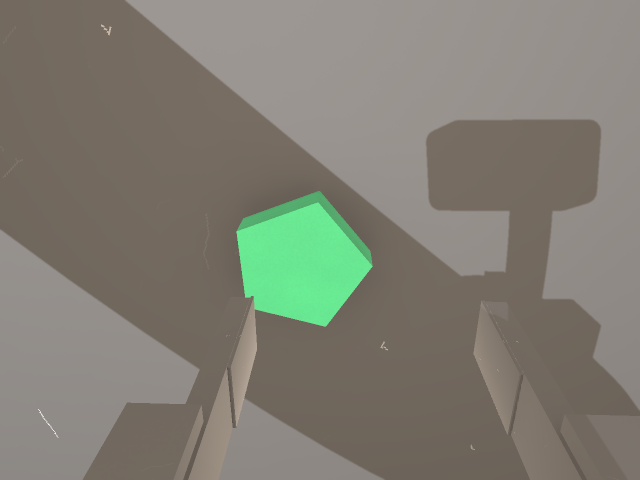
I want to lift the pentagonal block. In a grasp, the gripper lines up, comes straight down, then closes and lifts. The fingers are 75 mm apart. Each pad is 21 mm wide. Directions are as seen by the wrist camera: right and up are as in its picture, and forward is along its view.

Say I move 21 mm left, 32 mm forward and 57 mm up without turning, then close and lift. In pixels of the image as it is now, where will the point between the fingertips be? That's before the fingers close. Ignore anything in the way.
(306, 171)

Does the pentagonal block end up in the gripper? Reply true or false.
false

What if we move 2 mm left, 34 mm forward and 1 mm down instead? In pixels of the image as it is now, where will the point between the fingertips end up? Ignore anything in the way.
(352, 312)

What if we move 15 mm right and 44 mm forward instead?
(391, 307)

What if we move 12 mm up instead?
(365, 291)
